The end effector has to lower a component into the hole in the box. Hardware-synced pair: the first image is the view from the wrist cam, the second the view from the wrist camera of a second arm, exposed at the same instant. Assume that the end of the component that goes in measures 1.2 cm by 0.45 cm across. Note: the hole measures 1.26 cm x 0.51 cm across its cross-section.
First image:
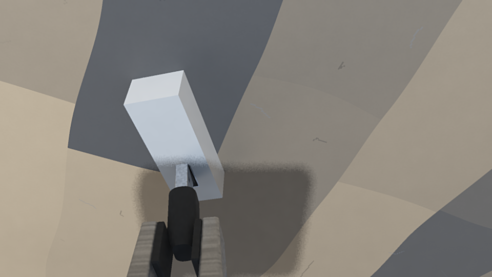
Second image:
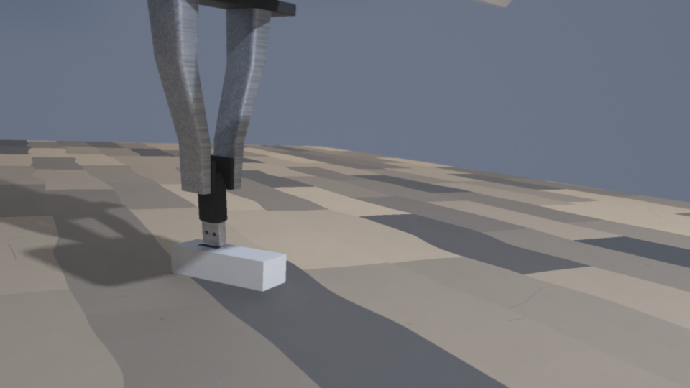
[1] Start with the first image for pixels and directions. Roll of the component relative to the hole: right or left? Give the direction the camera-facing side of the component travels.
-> right
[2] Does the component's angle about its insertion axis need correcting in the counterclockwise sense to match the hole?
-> Yes.
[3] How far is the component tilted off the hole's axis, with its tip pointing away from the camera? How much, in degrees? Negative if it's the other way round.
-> 4
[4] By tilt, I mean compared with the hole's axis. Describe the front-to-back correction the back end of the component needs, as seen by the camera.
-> Leaning away from the camera
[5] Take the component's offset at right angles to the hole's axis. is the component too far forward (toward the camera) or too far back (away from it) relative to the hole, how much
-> too far forward, 3.0 mm
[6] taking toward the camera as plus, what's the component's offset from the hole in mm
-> +3.0 mm
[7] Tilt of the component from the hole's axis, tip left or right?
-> left
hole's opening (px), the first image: [187, 176]
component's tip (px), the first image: [184, 174]
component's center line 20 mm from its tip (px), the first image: [184, 216]
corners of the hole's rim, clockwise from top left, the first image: [176, 166], [188, 164], [198, 185], [186, 187]
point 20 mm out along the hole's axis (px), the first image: [180, 218]
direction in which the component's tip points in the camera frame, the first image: [-0.09, -0.66, 0.75]
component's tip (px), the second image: [214, 243]
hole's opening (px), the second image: [209, 246]
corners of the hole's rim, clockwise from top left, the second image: [196, 245], [202, 243], [222, 247], [216, 248]
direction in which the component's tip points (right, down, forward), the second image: [0.00, 0.97, 0.25]
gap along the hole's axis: 1.9 mm
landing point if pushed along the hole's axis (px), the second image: [214, 247]
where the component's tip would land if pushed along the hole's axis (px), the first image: [185, 170]
